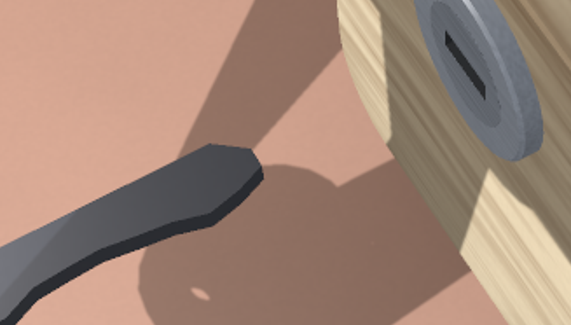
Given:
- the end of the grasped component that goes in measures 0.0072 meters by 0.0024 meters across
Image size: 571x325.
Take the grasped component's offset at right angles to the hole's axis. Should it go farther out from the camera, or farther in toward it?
Farther in toward the camera, 0.9 mm.
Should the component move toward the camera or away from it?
toward
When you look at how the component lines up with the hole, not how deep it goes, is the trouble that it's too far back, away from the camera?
Yes
